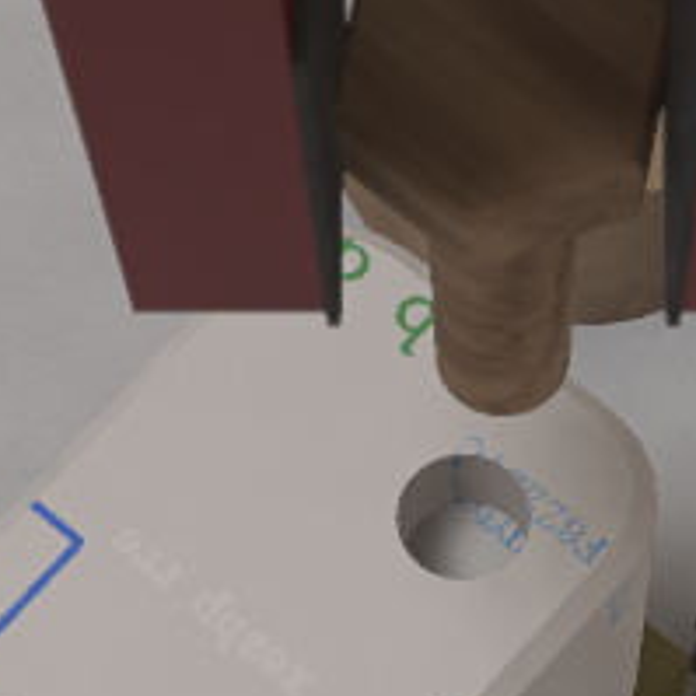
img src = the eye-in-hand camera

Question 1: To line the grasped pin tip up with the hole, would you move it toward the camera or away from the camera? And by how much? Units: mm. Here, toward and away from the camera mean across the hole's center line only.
Toward, 0.4 mm
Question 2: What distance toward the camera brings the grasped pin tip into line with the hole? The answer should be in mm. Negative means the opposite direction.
0.4
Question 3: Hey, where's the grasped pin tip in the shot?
[502, 353]
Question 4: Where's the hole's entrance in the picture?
[463, 516]
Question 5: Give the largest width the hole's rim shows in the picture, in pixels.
135 px
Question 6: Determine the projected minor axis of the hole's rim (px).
126 px
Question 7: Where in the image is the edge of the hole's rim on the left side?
[395, 519]
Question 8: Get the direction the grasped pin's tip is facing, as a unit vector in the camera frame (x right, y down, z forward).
[0.00, 0.21, 0.98]
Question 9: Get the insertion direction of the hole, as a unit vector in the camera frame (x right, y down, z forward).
[0.01, 0.23, 0.97]
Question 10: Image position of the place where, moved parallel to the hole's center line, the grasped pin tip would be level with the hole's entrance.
[505, 509]
